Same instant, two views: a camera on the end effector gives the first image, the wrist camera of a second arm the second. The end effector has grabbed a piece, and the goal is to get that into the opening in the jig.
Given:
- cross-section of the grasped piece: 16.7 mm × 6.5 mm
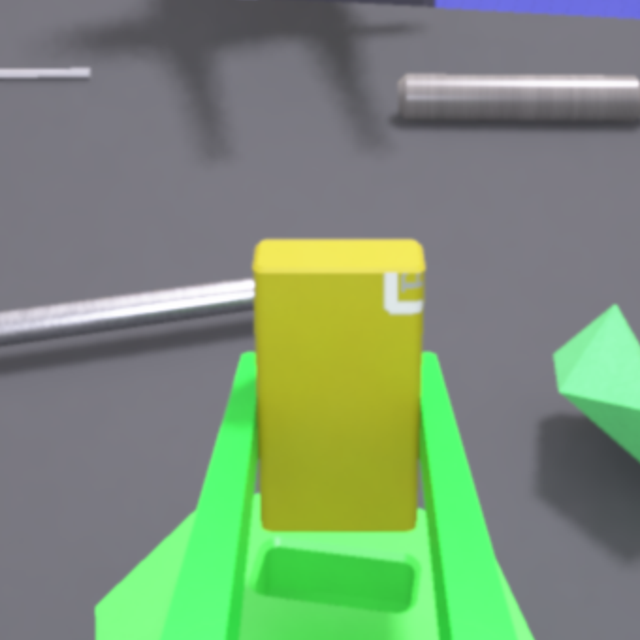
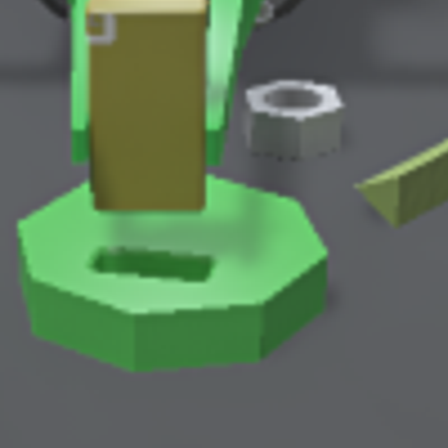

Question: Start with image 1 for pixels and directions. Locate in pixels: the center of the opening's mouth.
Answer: [335, 573]

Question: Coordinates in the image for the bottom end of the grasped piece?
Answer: [338, 513]

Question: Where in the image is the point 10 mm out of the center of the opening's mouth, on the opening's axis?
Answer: [334, 503]

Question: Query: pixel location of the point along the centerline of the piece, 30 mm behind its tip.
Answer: [338, 267]

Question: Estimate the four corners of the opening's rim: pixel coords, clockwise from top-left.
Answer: [267, 540], [416, 558], [409, 610], [251, 589]

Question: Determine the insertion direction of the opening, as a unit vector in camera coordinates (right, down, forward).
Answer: [0.01, 0.93, 0.36]

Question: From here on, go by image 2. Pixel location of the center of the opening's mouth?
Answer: [151, 263]

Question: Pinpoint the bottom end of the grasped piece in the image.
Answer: [148, 203]

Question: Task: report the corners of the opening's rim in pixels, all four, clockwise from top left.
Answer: [100, 247], [214, 258], [205, 281], [88, 269]

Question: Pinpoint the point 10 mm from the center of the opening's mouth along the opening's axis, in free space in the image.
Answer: [151, 203]

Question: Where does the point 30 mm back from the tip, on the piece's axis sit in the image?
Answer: [146, 12]

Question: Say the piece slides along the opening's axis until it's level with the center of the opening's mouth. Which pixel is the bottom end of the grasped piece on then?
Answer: [148, 260]

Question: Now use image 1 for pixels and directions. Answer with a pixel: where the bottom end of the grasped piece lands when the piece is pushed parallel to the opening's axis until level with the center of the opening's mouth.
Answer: [339, 581]

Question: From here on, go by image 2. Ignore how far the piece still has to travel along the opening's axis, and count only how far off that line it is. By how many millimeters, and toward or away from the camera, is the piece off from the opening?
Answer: 1.1 mm away from the camera.

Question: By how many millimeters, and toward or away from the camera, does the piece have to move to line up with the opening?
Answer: 1.1 mm toward the camera.

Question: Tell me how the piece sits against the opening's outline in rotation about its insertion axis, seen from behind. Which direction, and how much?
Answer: Counterclockwise, 9.8 degrees

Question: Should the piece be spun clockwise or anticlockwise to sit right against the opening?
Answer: clockwise

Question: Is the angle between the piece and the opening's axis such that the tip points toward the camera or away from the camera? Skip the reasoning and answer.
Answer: Away

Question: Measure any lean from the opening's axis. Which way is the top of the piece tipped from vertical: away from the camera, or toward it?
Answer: toward
